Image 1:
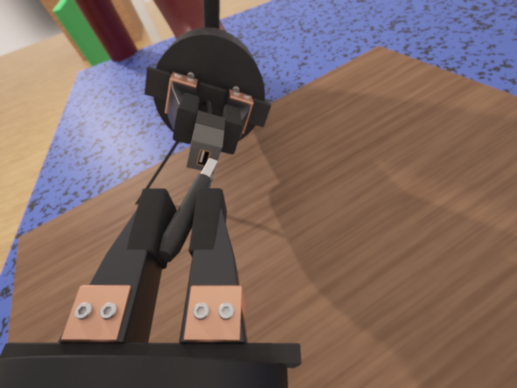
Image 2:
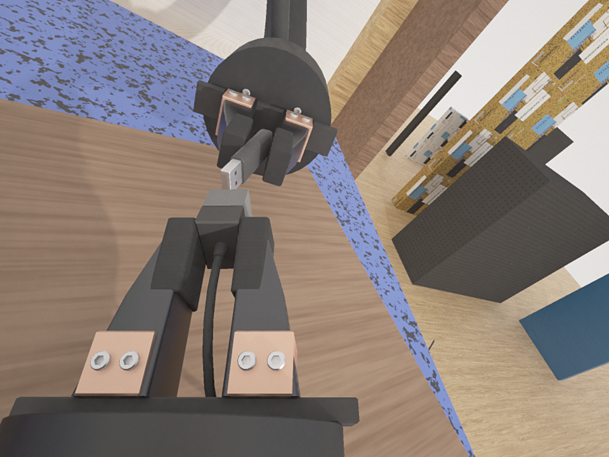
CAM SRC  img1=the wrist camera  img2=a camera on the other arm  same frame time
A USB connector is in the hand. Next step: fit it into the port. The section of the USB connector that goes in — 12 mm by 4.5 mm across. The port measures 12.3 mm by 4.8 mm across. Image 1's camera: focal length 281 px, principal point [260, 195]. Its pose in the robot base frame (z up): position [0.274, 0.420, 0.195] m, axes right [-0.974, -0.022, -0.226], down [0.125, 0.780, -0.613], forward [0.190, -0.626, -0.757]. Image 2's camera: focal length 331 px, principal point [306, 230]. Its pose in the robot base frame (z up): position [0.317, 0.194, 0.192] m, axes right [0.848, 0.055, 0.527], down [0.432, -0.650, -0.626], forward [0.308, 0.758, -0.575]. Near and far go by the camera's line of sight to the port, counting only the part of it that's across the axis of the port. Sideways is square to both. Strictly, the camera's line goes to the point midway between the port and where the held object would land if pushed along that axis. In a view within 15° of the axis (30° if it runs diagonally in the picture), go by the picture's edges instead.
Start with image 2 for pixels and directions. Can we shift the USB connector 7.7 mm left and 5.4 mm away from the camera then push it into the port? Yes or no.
No. That move goes the wrong way. Swing the USB connector's tail end 13° left and 8° away from the camera, pivoting on its leading end. Turn it 6° clockwise, as seen from its tail end. Move the USB connector 7.7 mm right and 5.4 mm away from the camera. Then guide it straight in.

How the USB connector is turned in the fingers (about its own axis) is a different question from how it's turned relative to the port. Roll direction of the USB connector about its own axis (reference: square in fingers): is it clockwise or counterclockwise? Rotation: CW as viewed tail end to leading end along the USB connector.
Clockwise

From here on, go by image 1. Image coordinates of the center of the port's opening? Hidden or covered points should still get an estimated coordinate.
[203, 158]

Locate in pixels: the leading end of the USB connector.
[212, 167]

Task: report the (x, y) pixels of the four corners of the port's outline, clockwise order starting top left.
[201, 149], [209, 152], [205, 165], [197, 164]

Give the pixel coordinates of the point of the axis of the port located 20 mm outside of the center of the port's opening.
[198, 187]

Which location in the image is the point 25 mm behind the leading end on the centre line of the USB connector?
[193, 203]

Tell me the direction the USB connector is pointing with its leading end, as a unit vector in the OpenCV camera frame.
[0.25, -0.73, 0.63]

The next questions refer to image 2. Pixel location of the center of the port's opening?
[233, 212]

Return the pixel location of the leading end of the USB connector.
[225, 182]

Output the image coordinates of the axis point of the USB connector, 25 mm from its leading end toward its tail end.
[248, 159]

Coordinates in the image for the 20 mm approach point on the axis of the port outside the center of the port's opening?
[241, 189]

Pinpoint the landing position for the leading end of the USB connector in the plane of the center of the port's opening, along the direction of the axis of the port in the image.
[220, 196]

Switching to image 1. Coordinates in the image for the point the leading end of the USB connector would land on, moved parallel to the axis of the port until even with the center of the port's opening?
[214, 150]

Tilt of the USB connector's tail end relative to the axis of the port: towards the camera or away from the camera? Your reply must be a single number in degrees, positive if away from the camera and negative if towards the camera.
-3
